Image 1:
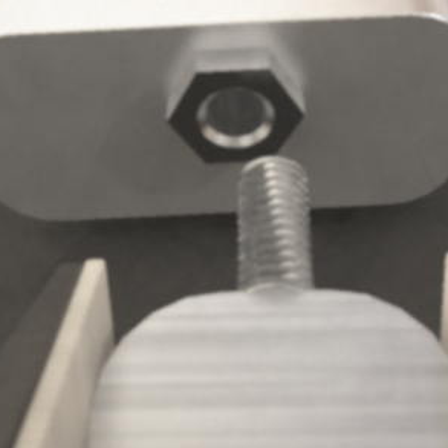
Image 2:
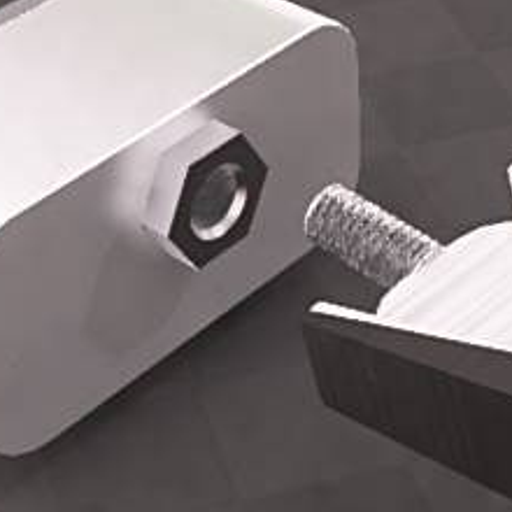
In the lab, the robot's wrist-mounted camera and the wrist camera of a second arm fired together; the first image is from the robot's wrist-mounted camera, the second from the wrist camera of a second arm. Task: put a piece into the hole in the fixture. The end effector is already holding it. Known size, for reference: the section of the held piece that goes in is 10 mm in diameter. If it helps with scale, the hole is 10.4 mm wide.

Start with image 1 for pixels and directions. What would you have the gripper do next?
Swing the piece's rear end 2.1° right and 4.9° towards the camera, pivoting on its tip. Shift the piece 5.2 mm left and 3.1 mm away from the camera. Then push it straight in.
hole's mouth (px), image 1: [235, 118]
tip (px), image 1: [272, 178]
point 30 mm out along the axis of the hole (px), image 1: [239, 264]
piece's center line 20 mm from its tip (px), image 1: [275, 302]
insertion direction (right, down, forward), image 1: [-0.03, -0.60, 0.80]
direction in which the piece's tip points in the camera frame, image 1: [0.00, -0.67, 0.74]
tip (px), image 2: [325, 211]
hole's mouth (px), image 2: [219, 201]
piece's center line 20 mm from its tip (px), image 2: [426, 274]
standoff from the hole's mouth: 17.4 mm
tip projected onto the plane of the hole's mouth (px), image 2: [240, 170]
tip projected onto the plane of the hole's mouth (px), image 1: [266, 102]
